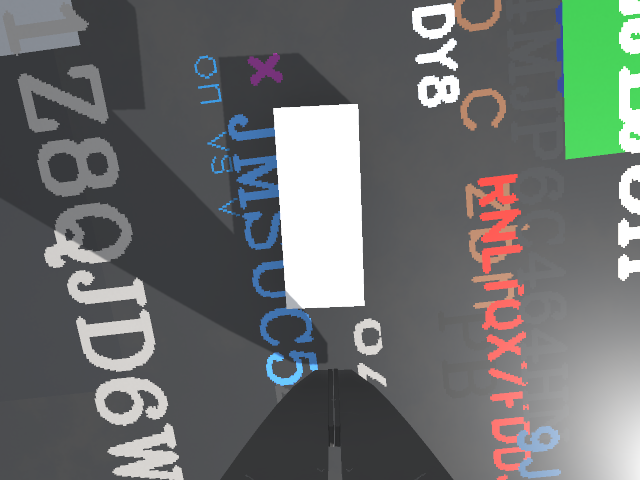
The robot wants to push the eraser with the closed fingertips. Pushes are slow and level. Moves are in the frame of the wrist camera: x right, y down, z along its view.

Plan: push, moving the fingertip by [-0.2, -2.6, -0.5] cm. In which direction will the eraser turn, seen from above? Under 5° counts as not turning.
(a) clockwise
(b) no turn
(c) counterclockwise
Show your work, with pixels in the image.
The push goes from [333, 377] to [326, 288].
In the image, it goes mostly up.
The center of mass is at [321, 207].
The push's line passes through the center of mass.
Pushing up, through the center of mass, slides it with almost no turn.
Answer: b

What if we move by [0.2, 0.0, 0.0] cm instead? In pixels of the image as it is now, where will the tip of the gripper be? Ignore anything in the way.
[341, 377]
